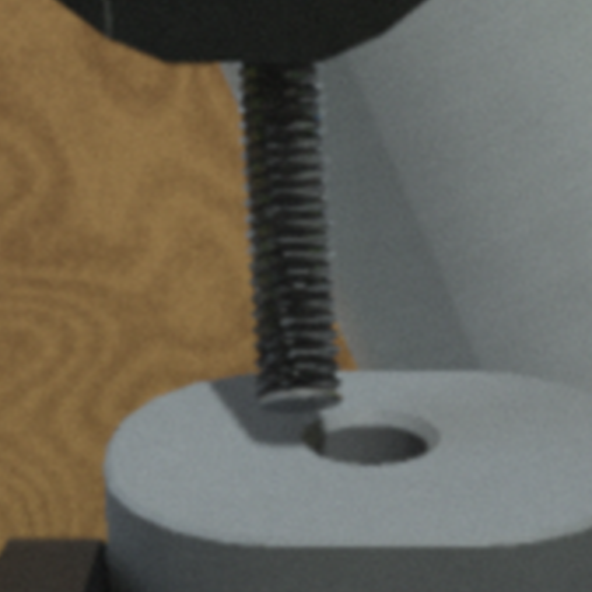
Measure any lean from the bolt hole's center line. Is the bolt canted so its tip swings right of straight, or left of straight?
Right
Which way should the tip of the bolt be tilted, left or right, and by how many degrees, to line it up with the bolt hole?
Left, 3 degrees
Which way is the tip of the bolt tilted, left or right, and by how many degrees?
Right, 3 degrees
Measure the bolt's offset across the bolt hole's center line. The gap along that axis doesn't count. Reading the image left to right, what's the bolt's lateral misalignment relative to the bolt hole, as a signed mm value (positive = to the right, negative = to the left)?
-3.2 mm
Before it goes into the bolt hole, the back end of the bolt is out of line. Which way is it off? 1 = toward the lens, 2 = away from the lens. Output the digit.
2
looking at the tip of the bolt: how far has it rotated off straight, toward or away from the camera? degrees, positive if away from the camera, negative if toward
-34°
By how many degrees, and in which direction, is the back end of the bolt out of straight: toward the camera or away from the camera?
34°, away from the camera
